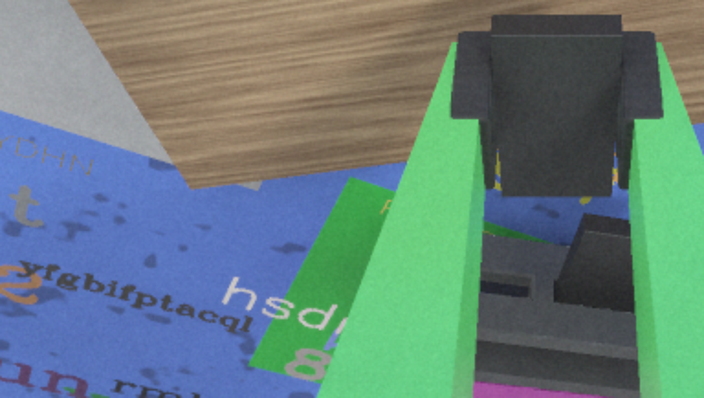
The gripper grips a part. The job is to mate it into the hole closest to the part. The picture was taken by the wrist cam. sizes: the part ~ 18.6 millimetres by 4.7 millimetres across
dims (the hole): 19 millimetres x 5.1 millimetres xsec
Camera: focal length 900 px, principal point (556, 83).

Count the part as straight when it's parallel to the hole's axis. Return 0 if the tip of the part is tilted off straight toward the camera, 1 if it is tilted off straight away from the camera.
1
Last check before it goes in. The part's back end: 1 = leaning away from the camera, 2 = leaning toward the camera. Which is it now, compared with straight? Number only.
2
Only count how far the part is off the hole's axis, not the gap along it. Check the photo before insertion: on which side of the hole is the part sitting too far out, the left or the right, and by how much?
The right, 6.9 mm
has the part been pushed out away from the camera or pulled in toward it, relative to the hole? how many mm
pulled in toward the camera, 6.4 mm
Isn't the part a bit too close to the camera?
Yes
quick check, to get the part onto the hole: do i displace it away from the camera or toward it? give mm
away from the camera, 6.4 mm
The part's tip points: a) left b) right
b
